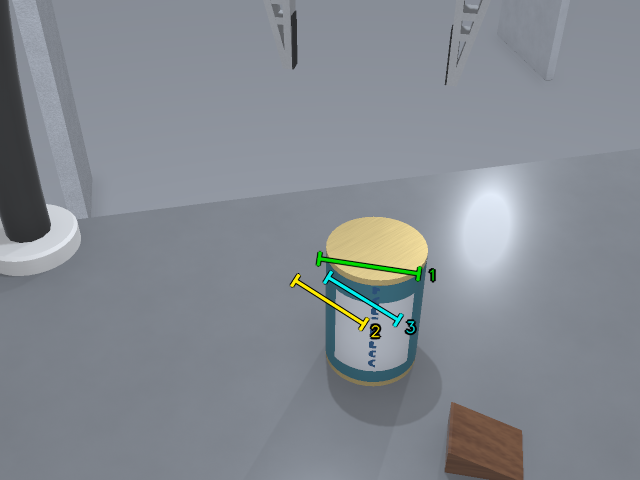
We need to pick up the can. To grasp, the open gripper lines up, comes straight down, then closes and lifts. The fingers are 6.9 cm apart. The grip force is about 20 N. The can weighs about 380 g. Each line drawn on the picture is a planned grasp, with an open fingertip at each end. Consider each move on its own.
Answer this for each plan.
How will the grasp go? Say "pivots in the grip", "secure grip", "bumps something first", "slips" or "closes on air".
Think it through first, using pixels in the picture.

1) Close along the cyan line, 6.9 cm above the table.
Open fingertips: (328, 277) and (398, 320)
Way in: a finger hits the can at (329, 235).
Answer: bumps something first

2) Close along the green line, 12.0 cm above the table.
Open fingertips: (319, 258) and (418, 273)
Way in: clear.
Between the pads: nothing. They close 1.0 cm short of it.
Answer: closes on air
